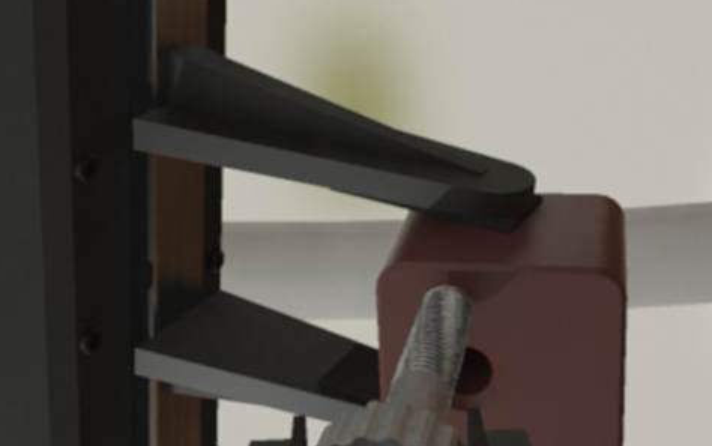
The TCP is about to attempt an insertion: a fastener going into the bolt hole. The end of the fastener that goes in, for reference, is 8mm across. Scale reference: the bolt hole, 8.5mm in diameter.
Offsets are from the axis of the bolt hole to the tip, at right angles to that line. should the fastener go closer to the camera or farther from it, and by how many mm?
farther from the camera, 12 mm
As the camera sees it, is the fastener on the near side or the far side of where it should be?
the near side
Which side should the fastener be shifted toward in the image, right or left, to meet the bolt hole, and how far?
Right, 5 mm
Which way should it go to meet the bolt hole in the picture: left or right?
Right
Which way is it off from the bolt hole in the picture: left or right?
Left
